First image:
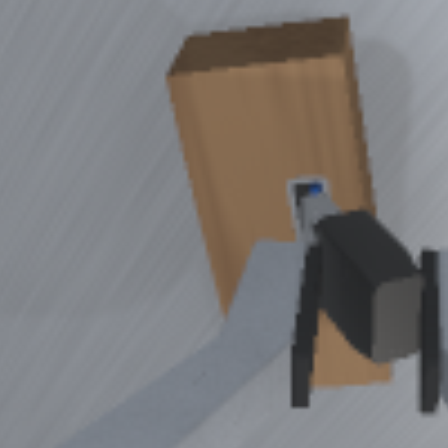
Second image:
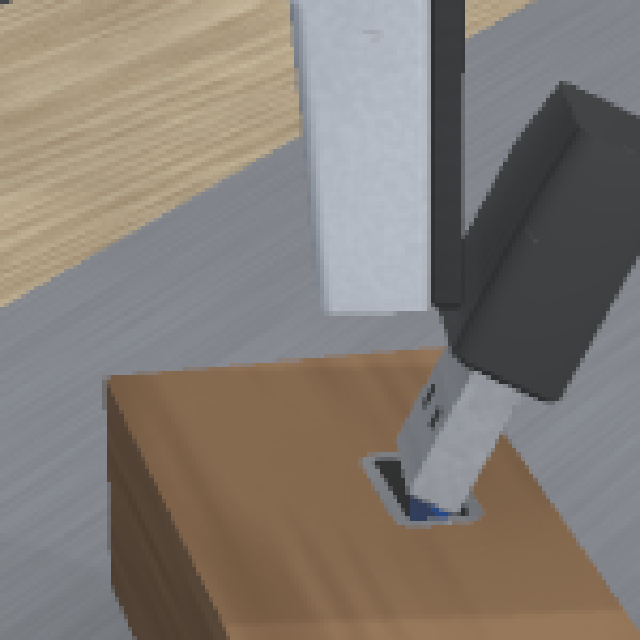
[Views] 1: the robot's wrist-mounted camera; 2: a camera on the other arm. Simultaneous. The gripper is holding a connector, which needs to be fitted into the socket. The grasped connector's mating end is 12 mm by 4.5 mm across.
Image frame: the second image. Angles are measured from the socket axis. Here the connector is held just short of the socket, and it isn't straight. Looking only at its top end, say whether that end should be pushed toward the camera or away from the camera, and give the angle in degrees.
Toward the camera, 5°

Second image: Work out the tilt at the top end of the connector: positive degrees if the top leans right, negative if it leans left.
+27°

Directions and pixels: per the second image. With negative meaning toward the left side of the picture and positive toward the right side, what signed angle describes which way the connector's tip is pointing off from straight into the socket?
-27°

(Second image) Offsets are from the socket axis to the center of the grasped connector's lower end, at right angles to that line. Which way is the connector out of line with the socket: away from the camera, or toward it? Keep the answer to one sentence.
It is out of line toward the camera.
